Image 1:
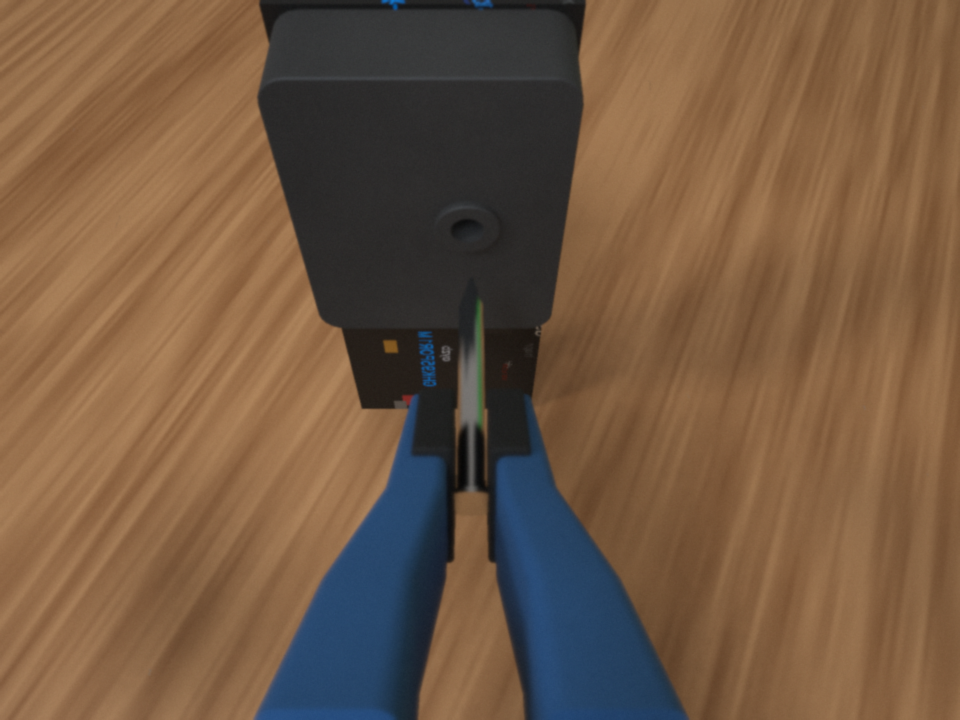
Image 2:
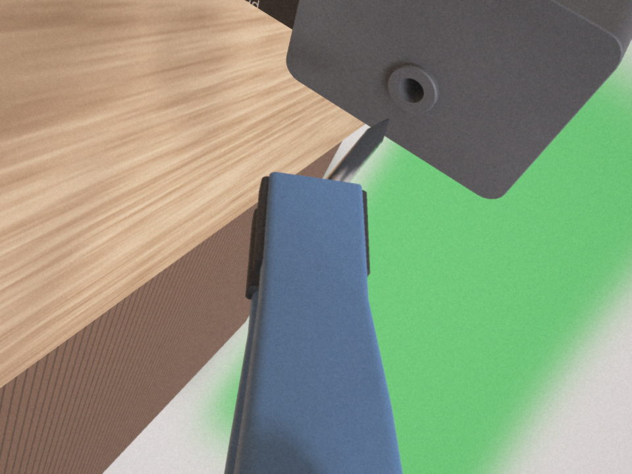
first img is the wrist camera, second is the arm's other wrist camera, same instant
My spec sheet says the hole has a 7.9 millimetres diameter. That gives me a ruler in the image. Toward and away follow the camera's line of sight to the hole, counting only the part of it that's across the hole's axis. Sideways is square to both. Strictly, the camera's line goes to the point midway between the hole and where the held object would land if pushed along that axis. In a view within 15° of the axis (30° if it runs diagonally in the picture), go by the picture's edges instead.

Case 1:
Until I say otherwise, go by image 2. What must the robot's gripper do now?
It's lined up and straight, so push it straight in.
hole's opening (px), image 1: [467, 230]
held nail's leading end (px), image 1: [471, 278]
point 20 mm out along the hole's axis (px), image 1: [467, 301]
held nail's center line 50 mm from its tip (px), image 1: [471, 493]
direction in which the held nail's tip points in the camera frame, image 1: [0.00, -0.84, 0.54]
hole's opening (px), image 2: [411, 90]
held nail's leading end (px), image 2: [387, 119]
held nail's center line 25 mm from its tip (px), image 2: [342, 175]
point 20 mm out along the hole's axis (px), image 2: [378, 130]
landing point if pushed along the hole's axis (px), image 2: [410, 93]
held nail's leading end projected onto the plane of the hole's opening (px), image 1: [471, 230]
